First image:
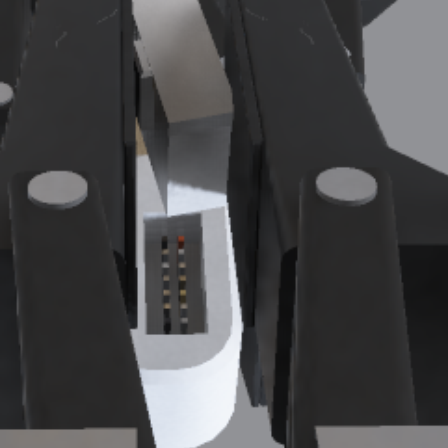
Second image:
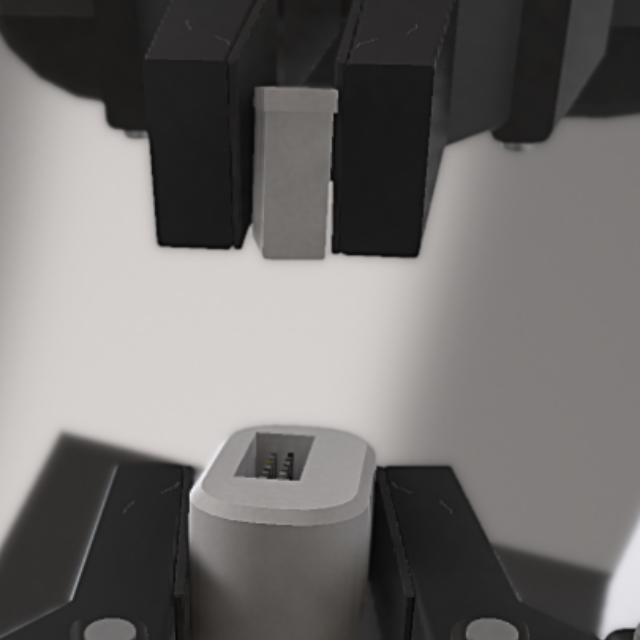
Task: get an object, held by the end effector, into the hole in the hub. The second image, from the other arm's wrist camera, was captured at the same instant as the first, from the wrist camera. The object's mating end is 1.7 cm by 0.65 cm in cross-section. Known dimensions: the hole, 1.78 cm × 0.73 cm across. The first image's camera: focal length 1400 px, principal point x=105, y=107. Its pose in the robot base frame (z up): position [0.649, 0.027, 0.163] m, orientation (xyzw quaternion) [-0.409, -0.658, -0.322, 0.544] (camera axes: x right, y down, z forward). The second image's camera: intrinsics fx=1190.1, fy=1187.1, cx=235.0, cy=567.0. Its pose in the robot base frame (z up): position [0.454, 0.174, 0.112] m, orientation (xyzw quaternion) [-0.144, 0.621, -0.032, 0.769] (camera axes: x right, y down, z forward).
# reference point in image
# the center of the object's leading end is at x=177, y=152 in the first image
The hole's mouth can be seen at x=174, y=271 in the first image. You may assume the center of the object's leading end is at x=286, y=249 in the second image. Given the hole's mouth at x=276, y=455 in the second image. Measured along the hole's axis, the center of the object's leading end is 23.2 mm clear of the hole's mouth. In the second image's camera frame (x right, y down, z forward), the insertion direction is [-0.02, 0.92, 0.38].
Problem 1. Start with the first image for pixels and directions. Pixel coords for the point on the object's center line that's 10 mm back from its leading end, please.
x=179, y=90

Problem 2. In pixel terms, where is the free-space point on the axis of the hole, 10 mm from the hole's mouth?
x=176, y=222

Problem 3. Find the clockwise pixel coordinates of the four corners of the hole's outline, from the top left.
x=143, y=213, x=201, y=212, x=208, y=334, x=146, y=334

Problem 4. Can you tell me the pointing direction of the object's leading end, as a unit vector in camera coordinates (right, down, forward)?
[0.02, 0.66, 0.75]

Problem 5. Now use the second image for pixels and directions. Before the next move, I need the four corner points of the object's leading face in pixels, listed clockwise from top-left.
x=251, y=239, x=307, y=240, x=325, y=261, x=262, y=260

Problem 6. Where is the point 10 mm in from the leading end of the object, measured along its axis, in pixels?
x=290, y=152

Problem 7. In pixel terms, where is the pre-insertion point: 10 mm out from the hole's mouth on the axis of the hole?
x=279, y=369

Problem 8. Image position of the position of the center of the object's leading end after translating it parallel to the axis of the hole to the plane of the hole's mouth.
x=278, y=454

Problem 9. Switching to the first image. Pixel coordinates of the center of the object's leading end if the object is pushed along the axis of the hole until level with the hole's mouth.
x=173, y=273

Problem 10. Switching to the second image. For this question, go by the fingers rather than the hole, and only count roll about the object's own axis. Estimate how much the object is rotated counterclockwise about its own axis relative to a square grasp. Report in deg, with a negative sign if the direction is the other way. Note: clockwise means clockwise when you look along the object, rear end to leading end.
12

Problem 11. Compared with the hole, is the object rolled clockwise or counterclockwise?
counterclockwise

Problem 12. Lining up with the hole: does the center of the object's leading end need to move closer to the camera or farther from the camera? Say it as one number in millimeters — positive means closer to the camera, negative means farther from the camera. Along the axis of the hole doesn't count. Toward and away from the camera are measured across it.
0

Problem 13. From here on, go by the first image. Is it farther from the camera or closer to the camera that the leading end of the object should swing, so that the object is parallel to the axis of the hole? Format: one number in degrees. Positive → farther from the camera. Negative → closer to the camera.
0
